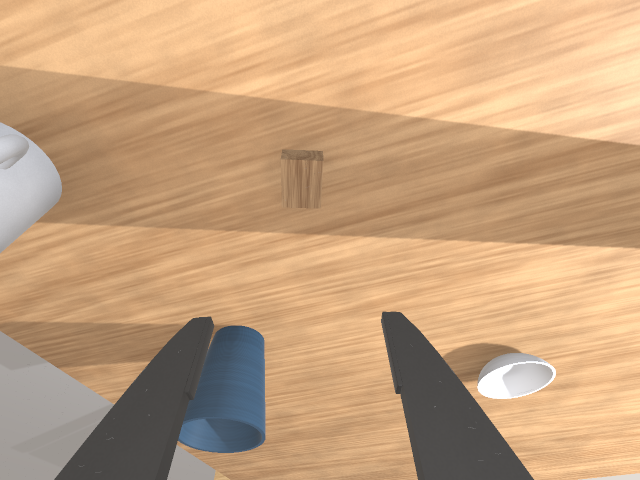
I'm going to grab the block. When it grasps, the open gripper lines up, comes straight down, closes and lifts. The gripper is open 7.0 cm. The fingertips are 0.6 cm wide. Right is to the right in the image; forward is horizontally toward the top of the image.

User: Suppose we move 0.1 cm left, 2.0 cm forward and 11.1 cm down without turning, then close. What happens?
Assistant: It's held firmly, and lifts cleanly.

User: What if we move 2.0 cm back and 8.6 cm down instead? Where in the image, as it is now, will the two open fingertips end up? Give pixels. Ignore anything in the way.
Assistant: [250, 233] and [356, 230]

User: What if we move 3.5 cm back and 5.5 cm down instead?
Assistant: [245, 282] and [359, 279]

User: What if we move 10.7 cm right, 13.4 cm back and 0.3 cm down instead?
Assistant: [410, 435] and [512, 432]

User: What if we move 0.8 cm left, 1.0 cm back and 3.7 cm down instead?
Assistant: [218, 275] and [351, 271]
